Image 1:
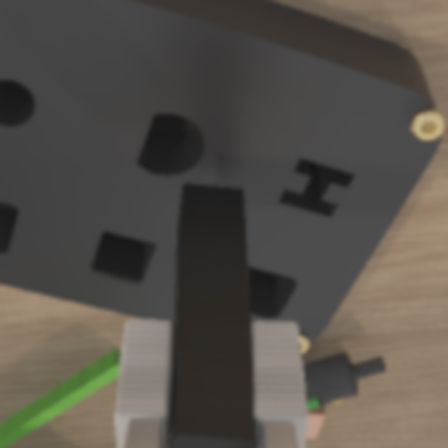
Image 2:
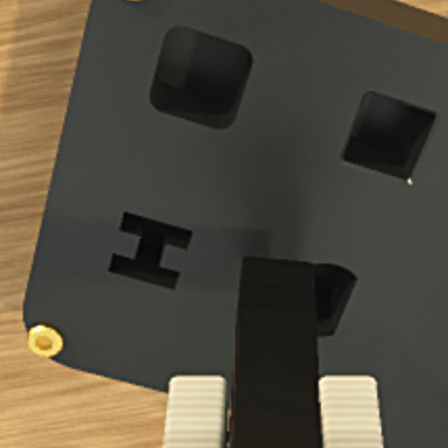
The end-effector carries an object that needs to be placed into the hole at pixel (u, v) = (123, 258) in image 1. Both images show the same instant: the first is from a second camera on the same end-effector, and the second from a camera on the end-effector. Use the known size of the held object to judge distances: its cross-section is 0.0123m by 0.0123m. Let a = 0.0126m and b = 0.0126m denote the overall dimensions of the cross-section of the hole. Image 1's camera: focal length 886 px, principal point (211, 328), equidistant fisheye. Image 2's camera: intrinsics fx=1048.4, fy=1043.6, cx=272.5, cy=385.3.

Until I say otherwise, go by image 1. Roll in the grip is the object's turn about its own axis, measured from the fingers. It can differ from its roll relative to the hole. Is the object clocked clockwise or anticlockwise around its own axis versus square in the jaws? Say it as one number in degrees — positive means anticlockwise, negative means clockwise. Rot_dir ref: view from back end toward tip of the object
-6.1

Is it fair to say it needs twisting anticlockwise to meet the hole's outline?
No

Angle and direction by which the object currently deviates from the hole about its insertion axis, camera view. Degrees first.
12.1° counterclockwise

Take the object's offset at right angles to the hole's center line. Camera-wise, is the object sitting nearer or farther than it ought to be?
nearer

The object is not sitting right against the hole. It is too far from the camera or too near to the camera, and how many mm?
Too near to the camera, by 24.8 mm.

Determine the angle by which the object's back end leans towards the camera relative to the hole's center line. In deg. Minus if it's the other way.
1.0

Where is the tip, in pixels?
(209, 210)

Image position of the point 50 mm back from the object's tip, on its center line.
(211, 404)

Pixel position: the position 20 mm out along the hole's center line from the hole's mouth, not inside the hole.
(115, 322)

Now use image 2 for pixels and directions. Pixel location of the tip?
(274, 289)

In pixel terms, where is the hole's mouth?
(389, 139)

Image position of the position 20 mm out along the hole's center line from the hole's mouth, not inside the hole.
(401, 186)

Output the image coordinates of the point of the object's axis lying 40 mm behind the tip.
(273, 429)

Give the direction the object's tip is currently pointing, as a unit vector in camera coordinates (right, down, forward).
[0.01, -0.58, 0.82]

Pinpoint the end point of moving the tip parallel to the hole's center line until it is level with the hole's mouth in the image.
(274, 261)

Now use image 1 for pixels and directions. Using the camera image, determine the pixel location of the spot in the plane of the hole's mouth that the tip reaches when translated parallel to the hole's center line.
(210, 178)

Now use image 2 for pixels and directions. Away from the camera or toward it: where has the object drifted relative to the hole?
Away from it

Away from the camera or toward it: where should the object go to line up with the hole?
Toward it

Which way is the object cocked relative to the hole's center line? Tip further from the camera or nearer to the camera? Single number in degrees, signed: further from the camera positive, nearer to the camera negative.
-0.8
